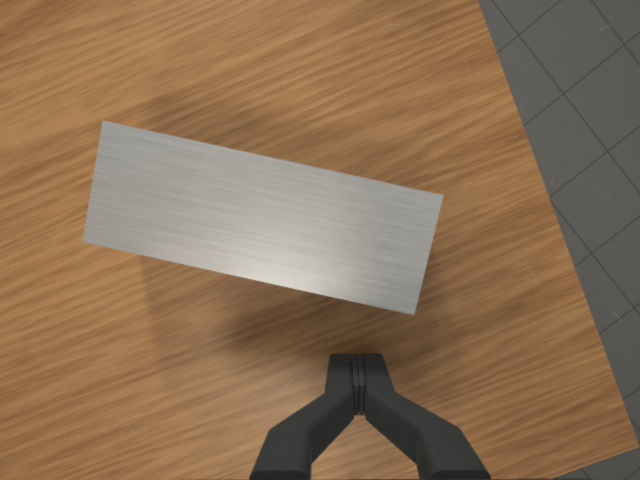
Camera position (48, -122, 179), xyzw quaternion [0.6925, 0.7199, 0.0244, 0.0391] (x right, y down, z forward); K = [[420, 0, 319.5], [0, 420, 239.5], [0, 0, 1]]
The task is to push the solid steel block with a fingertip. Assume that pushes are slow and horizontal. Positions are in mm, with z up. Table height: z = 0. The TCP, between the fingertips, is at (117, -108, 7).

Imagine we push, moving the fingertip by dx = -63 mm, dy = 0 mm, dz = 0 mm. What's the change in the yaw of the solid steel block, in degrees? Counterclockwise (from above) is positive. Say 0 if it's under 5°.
27
